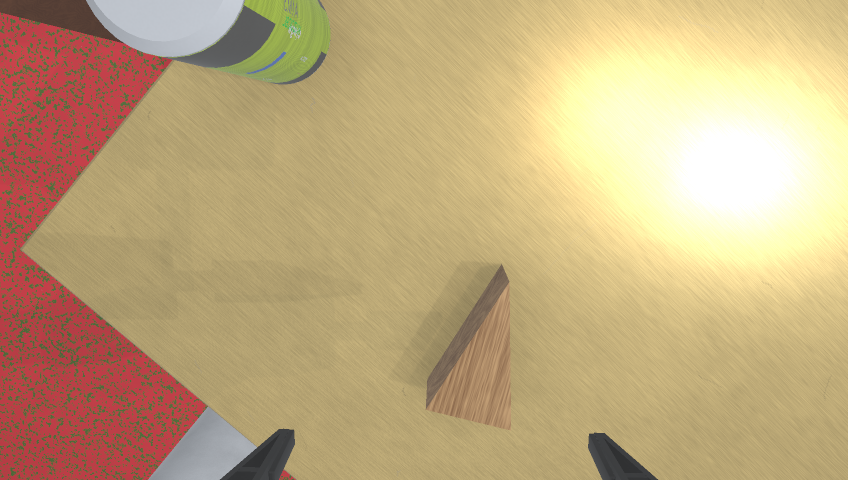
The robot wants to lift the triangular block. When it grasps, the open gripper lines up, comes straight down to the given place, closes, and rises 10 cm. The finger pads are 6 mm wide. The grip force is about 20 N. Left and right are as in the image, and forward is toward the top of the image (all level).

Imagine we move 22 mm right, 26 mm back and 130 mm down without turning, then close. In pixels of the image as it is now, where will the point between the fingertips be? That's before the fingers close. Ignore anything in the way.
(479, 351)

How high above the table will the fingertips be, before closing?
16 mm

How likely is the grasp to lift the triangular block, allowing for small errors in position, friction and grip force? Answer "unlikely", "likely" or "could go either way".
likely

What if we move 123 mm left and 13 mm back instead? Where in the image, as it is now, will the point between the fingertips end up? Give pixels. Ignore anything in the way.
(78, 465)

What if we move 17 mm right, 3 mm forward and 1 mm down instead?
(493, 429)
